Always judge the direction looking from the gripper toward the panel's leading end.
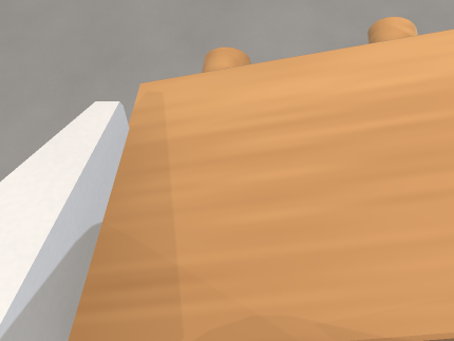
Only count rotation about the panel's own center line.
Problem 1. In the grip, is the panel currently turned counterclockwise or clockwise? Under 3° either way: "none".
Counterclockwise
